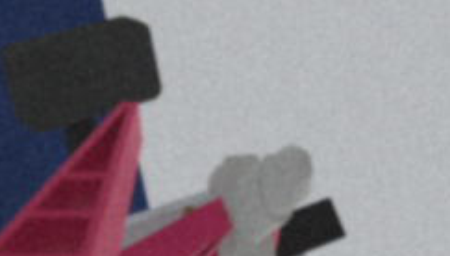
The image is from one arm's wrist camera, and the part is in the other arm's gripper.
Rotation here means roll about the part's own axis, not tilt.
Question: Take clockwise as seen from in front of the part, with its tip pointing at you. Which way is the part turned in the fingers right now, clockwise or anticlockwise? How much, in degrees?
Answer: clockwise, 13°
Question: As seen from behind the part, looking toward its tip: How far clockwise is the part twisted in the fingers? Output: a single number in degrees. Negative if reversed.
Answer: -13
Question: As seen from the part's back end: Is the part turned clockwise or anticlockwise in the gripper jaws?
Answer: anticlockwise
